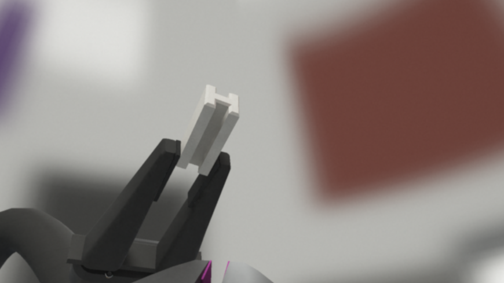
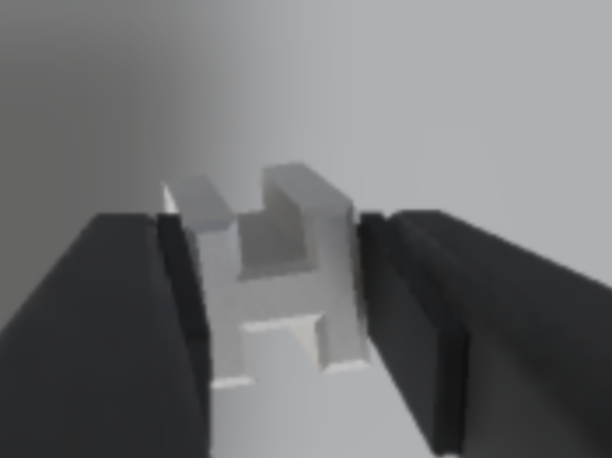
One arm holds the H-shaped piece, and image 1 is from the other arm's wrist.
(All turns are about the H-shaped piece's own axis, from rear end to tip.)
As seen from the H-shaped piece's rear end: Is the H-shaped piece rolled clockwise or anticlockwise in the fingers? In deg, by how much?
anticlockwise, 7°

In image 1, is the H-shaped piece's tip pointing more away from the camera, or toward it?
toward
